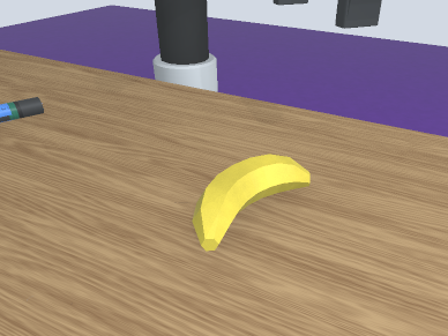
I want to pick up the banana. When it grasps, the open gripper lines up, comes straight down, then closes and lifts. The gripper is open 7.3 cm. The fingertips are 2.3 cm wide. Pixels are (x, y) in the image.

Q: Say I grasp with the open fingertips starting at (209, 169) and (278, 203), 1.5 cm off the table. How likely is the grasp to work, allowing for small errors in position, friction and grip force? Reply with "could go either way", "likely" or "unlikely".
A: could go either way
